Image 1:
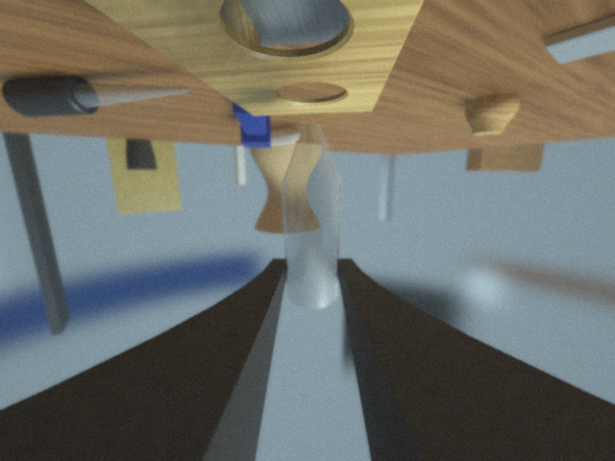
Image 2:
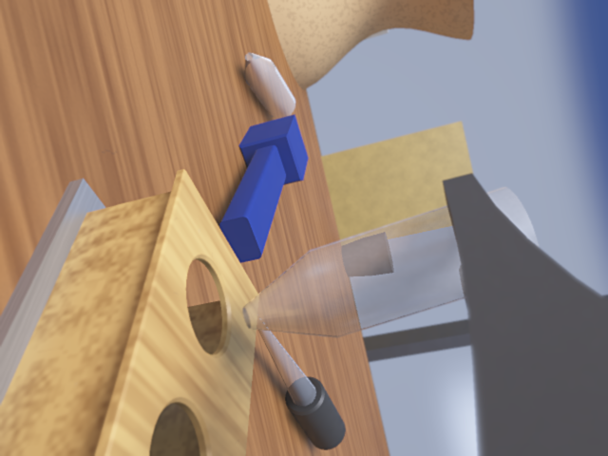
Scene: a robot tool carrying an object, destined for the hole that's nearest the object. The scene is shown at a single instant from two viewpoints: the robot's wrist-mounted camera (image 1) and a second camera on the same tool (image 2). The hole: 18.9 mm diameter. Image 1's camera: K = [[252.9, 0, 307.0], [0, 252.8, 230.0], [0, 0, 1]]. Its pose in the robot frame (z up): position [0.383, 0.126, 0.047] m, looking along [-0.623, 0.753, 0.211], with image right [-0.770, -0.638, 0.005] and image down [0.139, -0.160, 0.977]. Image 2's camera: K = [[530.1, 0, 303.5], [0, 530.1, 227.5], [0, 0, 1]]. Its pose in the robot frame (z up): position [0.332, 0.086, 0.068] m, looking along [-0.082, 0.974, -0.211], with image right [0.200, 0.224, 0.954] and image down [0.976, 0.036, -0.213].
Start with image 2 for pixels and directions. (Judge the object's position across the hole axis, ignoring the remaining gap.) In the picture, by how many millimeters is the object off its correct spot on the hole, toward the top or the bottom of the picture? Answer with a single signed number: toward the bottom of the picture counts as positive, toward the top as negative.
+4 mm

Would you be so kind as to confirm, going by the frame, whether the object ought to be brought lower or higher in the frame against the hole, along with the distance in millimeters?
Higher, 4 mm

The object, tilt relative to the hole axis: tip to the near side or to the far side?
Near side

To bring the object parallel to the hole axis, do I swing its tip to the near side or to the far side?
Far side

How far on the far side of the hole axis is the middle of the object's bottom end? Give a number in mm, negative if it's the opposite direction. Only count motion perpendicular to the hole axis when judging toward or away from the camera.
-4

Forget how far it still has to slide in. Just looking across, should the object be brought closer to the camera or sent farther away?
farther away
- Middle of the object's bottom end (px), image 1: (311, 124)
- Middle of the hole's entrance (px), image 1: (310, 95)
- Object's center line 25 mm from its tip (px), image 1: (311, 218)
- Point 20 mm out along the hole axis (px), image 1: (310, 172)
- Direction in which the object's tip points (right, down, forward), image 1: [-0.01, -0.93, -0.37]
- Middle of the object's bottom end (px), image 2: (246, 317)
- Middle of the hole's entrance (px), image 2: (210, 305)
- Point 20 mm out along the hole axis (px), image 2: (309, 285)
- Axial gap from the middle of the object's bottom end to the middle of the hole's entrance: 8 mm
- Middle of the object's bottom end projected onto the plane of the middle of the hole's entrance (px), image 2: (204, 325)
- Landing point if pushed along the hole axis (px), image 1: (311, 88)
